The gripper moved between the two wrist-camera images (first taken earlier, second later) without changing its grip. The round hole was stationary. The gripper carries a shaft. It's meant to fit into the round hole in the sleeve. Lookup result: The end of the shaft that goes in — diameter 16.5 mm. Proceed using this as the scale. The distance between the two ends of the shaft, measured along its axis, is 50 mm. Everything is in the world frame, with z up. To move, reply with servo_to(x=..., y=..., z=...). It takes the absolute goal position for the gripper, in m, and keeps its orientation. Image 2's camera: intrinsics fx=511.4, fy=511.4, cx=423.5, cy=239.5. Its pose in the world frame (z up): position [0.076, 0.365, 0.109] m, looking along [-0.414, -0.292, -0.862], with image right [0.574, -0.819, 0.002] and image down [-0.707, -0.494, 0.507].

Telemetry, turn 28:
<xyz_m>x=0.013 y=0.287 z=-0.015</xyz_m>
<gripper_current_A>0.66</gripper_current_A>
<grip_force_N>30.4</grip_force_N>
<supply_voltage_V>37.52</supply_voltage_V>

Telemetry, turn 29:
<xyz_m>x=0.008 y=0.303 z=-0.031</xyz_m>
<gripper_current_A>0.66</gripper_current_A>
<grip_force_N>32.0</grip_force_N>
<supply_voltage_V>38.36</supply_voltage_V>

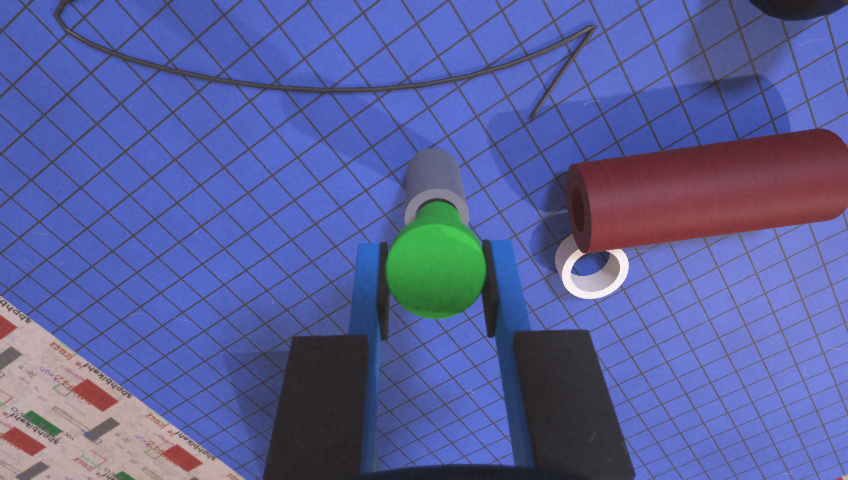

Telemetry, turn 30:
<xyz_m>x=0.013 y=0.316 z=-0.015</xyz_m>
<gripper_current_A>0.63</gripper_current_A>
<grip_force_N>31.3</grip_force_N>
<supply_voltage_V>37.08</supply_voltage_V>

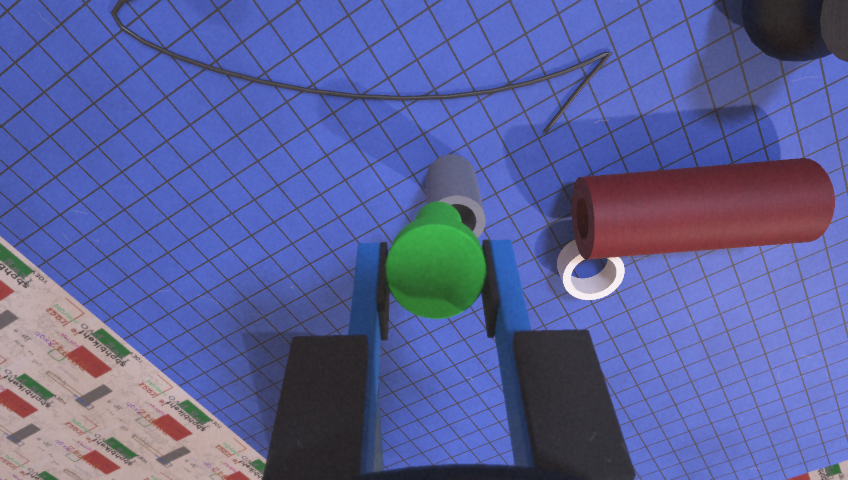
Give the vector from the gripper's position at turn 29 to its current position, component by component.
x=0.005 y=0.013 z=0.016
